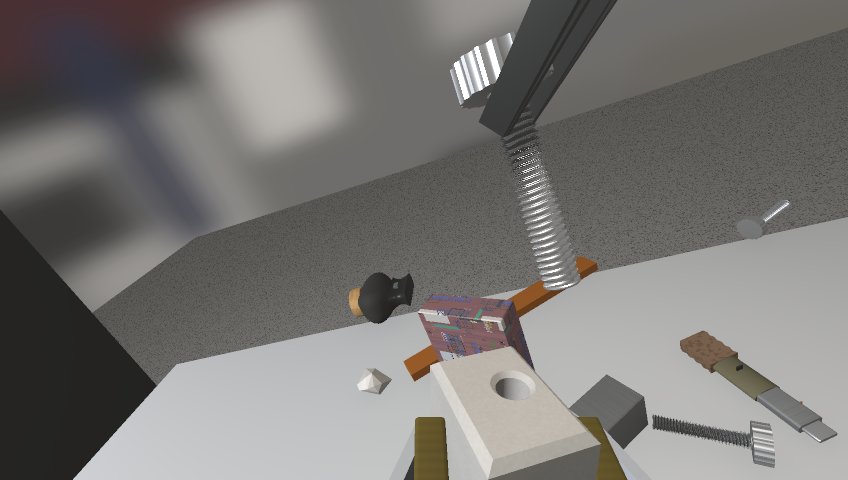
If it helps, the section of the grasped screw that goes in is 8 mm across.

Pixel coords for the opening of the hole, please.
(512, 384)

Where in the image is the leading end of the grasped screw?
(562, 284)

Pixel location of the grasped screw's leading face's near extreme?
(562, 290)

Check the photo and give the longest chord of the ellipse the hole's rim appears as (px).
35 px

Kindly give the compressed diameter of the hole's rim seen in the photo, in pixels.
22 px

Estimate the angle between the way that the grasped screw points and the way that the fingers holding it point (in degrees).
51°

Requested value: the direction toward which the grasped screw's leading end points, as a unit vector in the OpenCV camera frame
[0.30, 0.95, 0.08]

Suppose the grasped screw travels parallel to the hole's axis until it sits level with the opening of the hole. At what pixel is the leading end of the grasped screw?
(553, 394)

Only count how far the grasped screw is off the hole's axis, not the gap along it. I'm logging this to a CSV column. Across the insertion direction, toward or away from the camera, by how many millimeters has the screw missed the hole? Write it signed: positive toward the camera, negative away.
1

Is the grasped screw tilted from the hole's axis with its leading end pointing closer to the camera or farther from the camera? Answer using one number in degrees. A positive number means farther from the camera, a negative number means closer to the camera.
-8

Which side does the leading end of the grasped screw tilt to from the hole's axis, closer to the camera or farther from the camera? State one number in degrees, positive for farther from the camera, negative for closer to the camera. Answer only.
-8

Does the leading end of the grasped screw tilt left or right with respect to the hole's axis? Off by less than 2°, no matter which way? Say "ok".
right

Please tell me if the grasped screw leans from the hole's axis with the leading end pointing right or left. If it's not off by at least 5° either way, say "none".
right

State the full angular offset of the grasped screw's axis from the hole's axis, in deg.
20°
